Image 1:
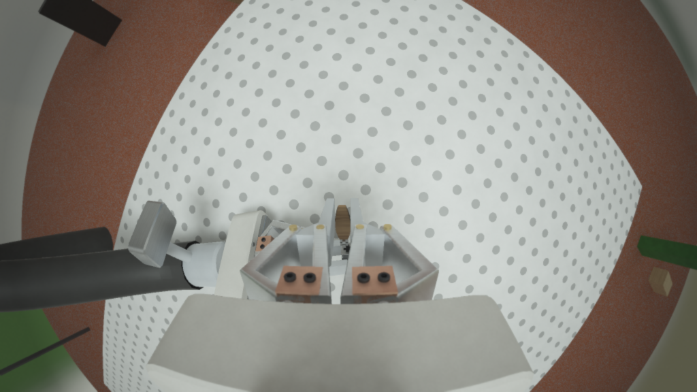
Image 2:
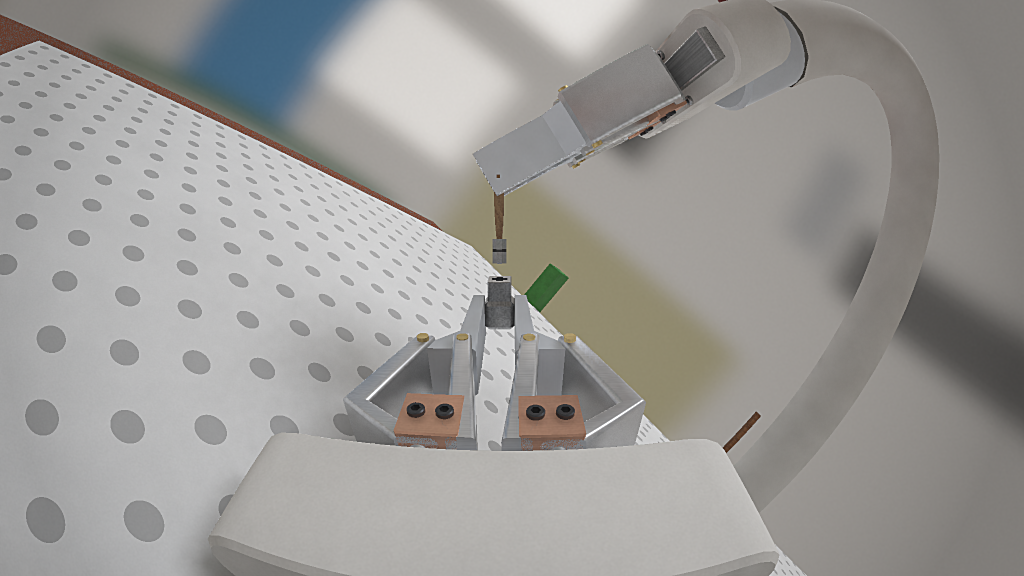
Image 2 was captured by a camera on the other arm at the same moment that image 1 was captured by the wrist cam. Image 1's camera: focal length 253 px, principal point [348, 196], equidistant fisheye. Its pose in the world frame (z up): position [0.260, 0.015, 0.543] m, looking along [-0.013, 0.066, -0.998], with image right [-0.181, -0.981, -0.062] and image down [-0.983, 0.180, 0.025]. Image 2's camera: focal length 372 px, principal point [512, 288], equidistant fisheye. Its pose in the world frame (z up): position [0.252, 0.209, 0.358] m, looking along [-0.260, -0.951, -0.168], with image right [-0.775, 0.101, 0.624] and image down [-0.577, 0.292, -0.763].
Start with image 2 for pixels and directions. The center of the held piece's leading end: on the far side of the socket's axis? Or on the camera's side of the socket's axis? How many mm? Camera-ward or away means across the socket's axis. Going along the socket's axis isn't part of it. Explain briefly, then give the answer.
Image 2: tip at [499, 263], socket at [499, 278]
Image 1: tip at [344, 244], socket at [347, 248]
Let g be the gap along the axis, d the offset away from image 2's camera, and s the offset to the right in image 2
s ≈ 0.1 mm
In image 2 it looks 7.2 mm out along the axis: 0.96 g + 0.27 d = 7.2
In image 1 it looks -1.4 mm across the axis (right is positive): 0.96 d - 0.3 s = -1.4
Solving: g = 7.9 mm, d = -1.4 mm
So: camera's side, 1.4 mm
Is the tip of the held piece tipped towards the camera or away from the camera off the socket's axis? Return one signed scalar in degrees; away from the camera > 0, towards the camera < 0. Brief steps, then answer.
If it were straight, the held piece would be seen about 77° from end-on
It's seen about 85° from end-on
Its rear end leans 85 - 77 = 8° away from the camera, so its tip points towards the camera
So: -8
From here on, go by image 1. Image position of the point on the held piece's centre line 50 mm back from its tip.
[342, 211]
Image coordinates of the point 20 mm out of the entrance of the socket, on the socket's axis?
[343, 237]
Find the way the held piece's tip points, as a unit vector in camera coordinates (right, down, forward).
[0.01, 0.61, 0.79]
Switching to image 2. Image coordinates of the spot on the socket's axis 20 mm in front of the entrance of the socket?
[499, 237]
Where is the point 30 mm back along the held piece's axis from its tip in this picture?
[499, 199]
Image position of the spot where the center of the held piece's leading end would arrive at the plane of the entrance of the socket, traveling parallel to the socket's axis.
[499, 279]
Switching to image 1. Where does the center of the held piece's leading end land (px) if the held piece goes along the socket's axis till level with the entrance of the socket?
[345, 248]
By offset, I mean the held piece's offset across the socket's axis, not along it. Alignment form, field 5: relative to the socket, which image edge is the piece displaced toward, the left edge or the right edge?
Left edge
